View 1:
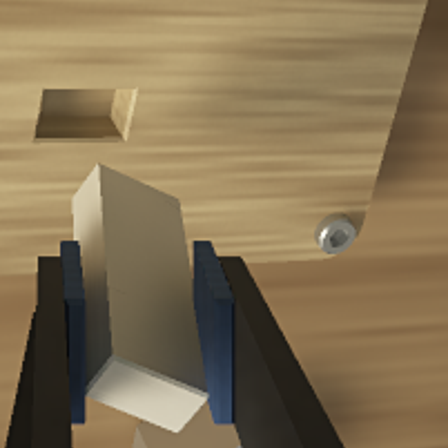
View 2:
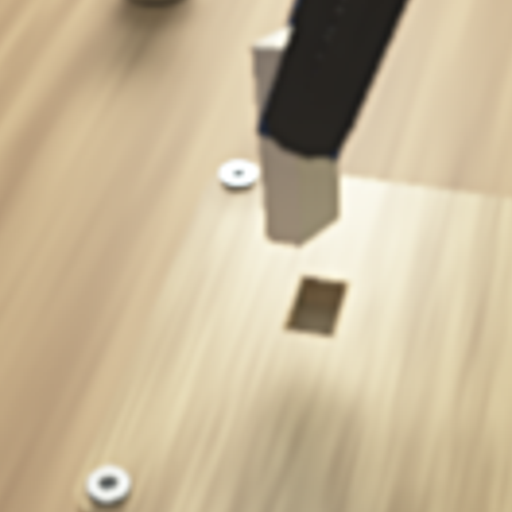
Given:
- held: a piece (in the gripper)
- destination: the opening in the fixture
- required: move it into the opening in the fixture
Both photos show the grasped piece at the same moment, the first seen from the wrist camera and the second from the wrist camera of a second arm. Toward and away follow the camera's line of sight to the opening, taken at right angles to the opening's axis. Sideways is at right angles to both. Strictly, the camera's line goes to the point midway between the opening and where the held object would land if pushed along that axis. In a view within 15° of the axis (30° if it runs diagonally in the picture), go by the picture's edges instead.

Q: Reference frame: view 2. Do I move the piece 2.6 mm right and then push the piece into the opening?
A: No. Swing the piece's back end 5° right and 17° closer to the camera, pivoting on its tip. Roll it 18° counterclockwise, as seen from its back end. Then make that move, and slide it straight in.
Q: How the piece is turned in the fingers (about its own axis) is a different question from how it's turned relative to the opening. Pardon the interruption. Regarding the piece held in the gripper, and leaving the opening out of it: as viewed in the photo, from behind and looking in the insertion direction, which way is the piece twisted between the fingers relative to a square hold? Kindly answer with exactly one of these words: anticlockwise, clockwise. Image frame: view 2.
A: clockwise
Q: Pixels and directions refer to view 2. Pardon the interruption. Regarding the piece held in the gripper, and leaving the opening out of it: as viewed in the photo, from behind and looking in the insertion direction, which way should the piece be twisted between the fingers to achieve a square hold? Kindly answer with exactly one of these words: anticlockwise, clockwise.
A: anticlockwise
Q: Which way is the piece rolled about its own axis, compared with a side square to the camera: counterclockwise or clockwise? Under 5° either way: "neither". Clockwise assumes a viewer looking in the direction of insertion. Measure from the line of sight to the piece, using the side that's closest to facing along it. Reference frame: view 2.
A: Clockwise
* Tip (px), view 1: (125, 196)
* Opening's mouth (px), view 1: (85, 115)
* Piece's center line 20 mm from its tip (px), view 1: (138, 320)
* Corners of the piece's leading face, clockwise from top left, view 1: (98, 160), (179, 197), (152, 231), (72, 196)
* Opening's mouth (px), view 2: (317, 305)
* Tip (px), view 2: (304, 232)
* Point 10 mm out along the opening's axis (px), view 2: (319, 258)
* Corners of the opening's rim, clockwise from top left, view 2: (302, 275), (348, 282), (332, 336), (284, 328)
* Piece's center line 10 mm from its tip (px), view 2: (300, 170)
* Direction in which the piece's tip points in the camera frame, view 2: [0.11, 0.83, 0.55]
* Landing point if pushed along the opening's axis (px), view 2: (301, 305)
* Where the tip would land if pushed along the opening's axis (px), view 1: (87, 130)
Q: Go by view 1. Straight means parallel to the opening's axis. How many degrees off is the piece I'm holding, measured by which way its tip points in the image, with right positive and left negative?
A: 17°
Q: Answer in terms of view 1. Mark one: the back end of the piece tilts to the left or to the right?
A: left
